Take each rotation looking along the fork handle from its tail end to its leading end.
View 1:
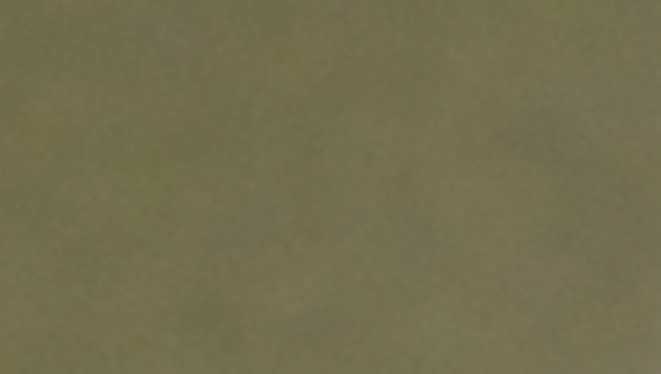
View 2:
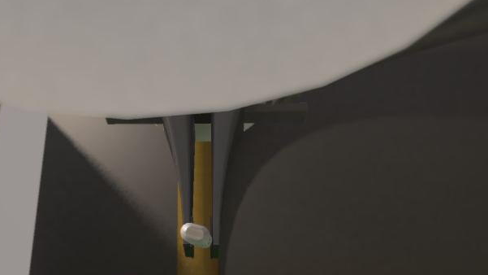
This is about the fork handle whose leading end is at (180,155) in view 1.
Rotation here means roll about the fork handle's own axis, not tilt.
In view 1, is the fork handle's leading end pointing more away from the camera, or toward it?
Away
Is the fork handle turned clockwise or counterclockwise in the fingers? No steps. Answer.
Counterclockwise
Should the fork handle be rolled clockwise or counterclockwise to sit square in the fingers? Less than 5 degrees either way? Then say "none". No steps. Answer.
Clockwise
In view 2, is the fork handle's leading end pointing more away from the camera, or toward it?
Toward
